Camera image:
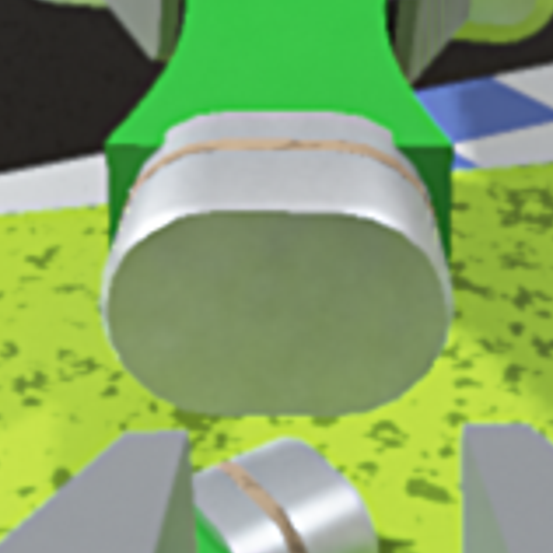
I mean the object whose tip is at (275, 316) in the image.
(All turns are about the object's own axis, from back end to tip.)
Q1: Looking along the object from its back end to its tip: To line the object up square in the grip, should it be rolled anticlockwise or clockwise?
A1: Anticlockwise

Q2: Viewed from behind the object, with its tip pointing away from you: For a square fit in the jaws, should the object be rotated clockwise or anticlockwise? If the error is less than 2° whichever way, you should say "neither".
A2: Anticlockwise

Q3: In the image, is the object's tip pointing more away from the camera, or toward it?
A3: Toward
